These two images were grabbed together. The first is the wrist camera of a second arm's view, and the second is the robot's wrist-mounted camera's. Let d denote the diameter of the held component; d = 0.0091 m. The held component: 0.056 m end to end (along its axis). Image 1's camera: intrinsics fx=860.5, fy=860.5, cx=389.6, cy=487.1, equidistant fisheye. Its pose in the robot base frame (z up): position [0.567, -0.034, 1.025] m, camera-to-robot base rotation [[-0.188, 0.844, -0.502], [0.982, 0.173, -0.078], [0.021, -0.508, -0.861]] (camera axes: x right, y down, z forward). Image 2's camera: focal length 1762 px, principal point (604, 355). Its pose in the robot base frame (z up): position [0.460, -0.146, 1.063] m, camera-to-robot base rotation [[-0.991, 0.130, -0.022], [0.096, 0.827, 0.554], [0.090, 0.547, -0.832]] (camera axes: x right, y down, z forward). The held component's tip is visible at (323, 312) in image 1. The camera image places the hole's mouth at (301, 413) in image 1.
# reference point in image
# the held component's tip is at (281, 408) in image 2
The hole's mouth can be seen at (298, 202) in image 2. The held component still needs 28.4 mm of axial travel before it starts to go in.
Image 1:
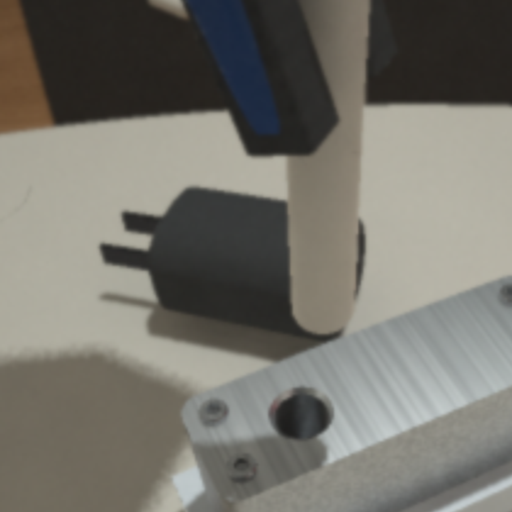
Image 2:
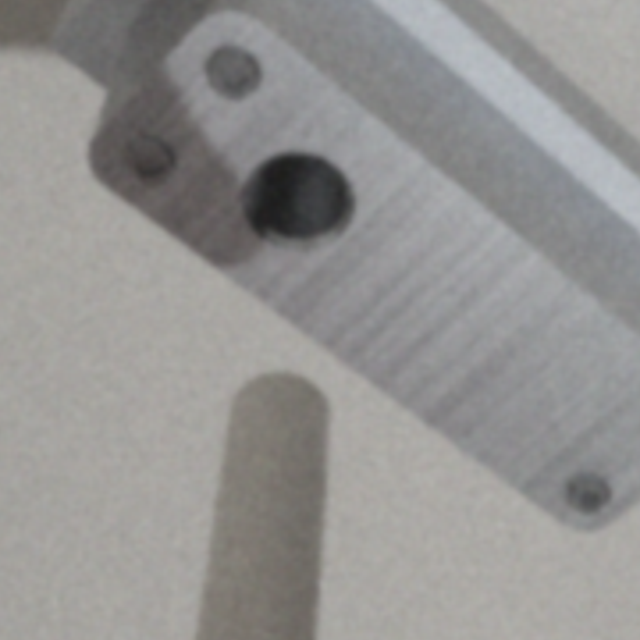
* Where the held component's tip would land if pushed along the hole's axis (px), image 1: (330, 423)
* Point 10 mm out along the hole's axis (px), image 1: (297, 377)
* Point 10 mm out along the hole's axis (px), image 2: (292, 251)
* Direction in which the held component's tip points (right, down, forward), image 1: [-0.06, 0.49, 0.87]
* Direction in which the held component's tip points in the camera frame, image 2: [-0.08, -0.58, 0.81]
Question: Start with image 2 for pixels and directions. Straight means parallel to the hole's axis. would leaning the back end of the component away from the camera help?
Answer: no
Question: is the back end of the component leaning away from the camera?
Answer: yes
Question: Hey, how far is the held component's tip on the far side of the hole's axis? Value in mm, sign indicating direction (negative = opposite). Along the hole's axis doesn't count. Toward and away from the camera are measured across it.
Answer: 5.5
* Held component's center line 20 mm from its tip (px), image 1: (323, 211)
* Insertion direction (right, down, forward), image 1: [-0.02, 0.51, 0.86]
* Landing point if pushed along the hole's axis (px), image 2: (298, 250)
